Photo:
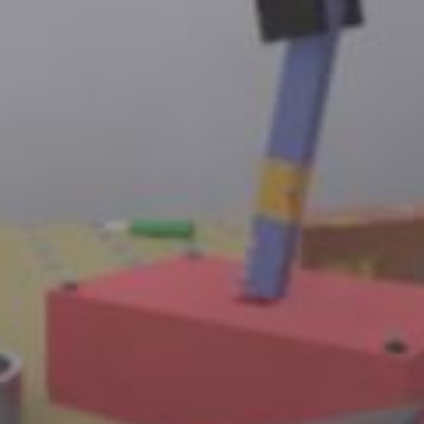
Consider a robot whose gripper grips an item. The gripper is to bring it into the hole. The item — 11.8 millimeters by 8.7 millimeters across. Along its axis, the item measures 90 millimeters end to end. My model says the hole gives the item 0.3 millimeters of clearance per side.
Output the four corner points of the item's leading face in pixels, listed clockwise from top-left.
(238, 288), (252, 286), (285, 297), (272, 300)
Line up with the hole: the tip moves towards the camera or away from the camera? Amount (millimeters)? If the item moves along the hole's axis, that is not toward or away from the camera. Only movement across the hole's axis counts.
Can't tell exactly from this view: somewhere between 14.0 mm towards and 5.0 mm away. A closer look or another angle would help.
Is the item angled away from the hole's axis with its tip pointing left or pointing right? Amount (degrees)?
Left, 10 degrees
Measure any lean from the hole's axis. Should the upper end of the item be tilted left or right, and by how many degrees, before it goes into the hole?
Left, 10 degrees
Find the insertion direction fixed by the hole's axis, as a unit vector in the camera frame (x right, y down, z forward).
[-0.01, 0.99, 0.12]
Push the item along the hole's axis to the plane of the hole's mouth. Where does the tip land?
(262, 297)
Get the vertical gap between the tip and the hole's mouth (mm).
1.4 mm
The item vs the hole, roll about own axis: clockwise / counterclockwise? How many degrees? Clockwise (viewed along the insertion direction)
Can't tell exactly from this view: somewhere between 32 degrees clockwise and 10 degrees counterclockwise. A closer look or another angle would help.
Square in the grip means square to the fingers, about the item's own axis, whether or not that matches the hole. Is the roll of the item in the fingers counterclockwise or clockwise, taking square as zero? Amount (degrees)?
Can't tell exactly from this view: probably between 6 degrees counterclockwise and 48 degrees counterclockwise. I'd look again from closer, or from another side.
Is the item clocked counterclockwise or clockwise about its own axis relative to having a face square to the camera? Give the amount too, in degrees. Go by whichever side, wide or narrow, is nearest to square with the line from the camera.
Hard to tell from this view: somewhere between 39 degrees clockwise and 3 degrees counterclockwise. I'd look again from closer, or from another side.
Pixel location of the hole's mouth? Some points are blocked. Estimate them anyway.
(255, 300)
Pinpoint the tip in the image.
(262, 293)
